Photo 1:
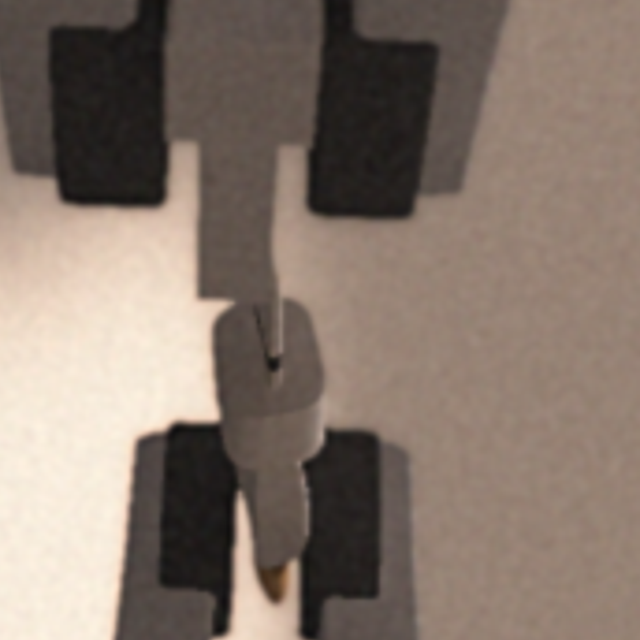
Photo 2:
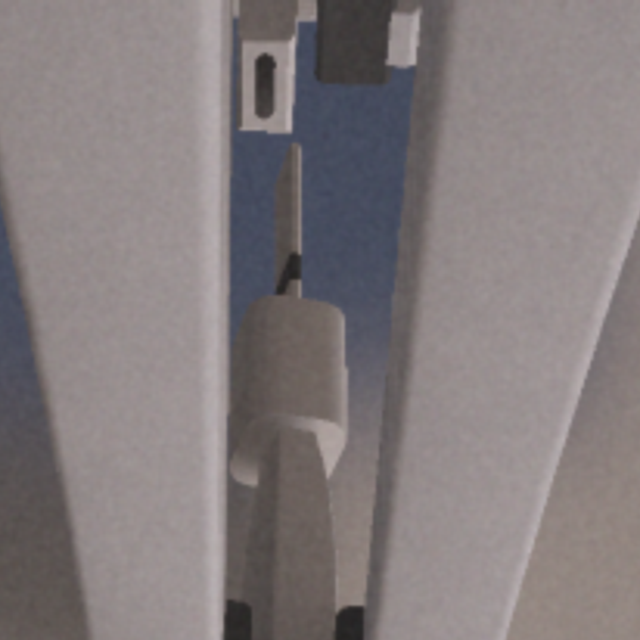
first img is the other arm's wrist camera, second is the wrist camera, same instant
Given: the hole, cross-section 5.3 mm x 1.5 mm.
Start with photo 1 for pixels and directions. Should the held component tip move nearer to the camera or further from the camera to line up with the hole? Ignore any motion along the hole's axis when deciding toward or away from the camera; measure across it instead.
Nearer
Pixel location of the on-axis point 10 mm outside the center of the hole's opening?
[229, 342]
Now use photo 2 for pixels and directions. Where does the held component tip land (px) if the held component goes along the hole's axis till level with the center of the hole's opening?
[289, 123]
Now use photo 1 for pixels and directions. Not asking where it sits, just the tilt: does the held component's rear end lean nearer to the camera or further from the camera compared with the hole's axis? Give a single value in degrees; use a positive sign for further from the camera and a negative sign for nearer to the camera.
9
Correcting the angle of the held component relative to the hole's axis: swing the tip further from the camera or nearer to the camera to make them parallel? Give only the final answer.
Further
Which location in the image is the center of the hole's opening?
[234, 246]
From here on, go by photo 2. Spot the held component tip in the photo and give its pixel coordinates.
[287, 165]
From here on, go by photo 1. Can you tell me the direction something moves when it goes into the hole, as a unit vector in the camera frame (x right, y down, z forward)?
[0.02, -0.56, -0.83]
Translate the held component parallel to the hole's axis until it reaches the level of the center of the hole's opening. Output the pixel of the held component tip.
[269, 205]
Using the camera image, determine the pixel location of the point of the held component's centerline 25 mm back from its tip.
[268, 411]
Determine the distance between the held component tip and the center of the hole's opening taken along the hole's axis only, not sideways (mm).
4.9
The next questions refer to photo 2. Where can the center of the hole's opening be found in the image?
[264, 86]
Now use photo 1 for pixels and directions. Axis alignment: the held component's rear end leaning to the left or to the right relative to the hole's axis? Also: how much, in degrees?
2° right
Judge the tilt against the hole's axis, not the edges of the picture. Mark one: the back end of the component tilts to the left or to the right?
right
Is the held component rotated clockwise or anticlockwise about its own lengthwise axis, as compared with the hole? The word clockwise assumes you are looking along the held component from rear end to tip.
Clockwise
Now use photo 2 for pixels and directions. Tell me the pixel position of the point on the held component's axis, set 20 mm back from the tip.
[287, 393]
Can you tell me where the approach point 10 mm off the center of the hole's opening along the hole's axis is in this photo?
[258, 176]
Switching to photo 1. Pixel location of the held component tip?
[266, 254]
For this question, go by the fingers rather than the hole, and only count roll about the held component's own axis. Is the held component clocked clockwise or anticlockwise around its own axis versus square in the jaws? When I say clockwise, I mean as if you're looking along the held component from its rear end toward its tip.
Clockwise
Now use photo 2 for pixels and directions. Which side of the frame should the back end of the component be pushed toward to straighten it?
Left
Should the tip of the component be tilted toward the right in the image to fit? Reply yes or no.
yes
